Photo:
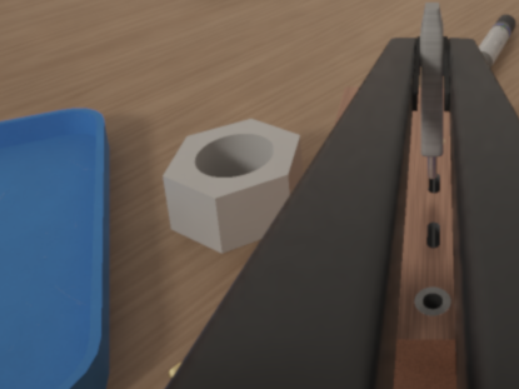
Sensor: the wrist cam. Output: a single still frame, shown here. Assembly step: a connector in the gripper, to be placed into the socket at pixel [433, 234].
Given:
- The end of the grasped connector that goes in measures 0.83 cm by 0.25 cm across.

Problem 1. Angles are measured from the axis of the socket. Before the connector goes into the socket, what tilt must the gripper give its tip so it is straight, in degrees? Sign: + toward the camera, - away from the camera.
-9°
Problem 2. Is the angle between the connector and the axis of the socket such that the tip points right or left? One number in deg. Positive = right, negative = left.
0
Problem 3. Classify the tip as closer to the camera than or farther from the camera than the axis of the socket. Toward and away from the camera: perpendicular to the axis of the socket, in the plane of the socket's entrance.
Farther
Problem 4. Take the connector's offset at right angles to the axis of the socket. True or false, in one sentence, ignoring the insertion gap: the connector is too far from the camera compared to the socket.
True, it is too far from the camera.
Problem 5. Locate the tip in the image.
[432, 171]
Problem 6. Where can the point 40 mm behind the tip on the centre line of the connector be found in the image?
[432, 22]
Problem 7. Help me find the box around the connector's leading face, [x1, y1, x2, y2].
[427, 164, 437, 179]
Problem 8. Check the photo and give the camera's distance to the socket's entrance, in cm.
16.6 cm
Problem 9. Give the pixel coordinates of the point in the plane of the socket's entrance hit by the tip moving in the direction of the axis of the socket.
[432, 194]
